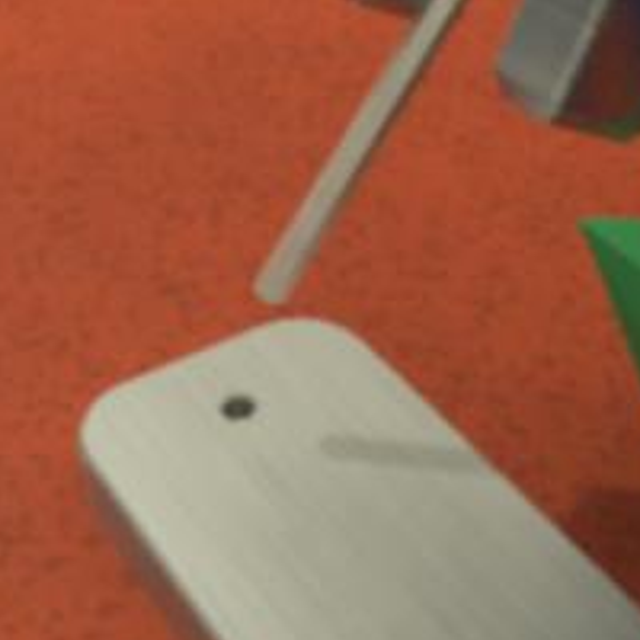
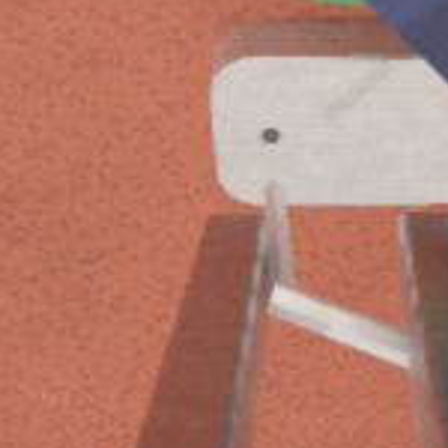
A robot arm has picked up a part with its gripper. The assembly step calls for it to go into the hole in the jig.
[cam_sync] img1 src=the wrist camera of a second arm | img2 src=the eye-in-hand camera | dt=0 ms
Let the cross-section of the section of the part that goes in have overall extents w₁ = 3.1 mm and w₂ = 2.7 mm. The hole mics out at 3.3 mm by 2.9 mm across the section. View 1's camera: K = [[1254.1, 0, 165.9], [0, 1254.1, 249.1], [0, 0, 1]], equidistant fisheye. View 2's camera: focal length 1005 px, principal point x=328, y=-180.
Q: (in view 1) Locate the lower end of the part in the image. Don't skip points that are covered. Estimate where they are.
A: x=267, y=296
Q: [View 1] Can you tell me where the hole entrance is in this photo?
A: x=237, y=406
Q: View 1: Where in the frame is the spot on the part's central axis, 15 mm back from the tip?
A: x=354, y=153
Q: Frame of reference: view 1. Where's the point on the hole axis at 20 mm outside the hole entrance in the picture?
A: x=231, y=234
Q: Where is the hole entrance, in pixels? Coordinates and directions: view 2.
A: x=271, y=137
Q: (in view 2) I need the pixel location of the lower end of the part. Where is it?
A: x=274, y=190
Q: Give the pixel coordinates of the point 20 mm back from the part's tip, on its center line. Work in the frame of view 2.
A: x=278, y=231
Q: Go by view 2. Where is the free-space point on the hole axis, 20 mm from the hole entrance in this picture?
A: x=264, y=244
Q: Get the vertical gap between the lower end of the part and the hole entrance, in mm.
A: 12.9
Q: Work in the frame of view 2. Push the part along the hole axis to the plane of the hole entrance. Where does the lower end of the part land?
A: x=278, y=124
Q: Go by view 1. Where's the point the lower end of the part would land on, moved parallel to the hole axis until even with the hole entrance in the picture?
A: x=268, y=402
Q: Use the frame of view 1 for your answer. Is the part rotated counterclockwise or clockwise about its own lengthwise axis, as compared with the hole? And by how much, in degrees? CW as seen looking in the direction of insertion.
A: Unclear from this view: probably between 47° clockwise and 14° clockwise. I'd look again from closer, or from another side.
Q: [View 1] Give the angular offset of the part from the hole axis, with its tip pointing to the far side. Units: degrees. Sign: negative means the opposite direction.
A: -14
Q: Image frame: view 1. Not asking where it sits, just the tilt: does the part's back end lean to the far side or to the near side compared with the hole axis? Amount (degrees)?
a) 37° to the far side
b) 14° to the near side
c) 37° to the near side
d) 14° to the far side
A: d
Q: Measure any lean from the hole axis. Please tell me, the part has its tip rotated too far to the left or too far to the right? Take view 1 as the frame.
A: Too far to the left.
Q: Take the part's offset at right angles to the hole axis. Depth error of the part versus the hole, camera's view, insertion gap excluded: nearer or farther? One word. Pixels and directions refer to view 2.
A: nearer
